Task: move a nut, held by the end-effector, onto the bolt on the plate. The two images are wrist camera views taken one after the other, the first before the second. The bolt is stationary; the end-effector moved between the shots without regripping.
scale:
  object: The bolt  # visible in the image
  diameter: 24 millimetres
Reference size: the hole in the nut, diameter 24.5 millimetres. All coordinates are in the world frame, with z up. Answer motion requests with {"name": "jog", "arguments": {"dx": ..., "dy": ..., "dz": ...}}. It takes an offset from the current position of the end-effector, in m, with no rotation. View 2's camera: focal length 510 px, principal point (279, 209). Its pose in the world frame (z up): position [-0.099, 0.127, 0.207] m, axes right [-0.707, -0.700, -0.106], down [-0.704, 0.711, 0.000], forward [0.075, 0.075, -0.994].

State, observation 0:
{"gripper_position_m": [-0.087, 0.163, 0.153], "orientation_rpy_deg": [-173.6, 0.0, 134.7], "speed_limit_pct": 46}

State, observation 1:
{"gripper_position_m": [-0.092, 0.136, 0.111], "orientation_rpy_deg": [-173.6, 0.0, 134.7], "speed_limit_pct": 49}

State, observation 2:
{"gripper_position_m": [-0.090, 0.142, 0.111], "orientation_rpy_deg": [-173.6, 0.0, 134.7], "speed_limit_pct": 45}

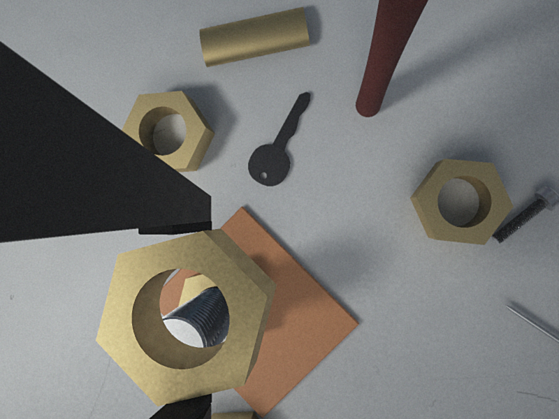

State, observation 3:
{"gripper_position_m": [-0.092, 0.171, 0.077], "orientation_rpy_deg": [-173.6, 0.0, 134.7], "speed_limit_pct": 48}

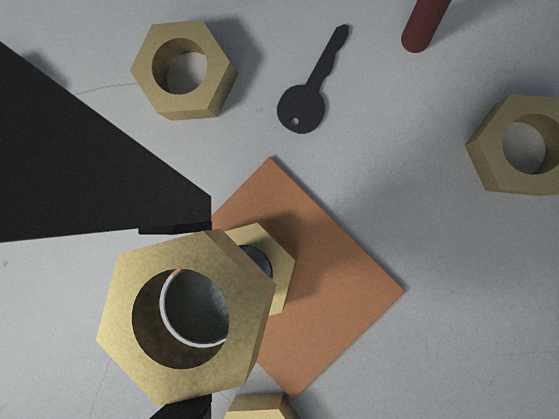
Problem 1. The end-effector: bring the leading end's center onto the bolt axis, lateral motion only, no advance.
{"name": "jog", "arguments": {"dx": 0.000, "dy": 0.000, "dz": 0.000}}
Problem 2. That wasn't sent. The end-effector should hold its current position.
{"name": "jog", "arguments": {"dx": 0.000, "dy": 0.000, "dz": 0.000}}
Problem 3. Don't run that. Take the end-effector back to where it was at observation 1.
{"name": "jog", "arguments": {"dx": 0.000, "dy": -0.035, "dz": 0.034}}
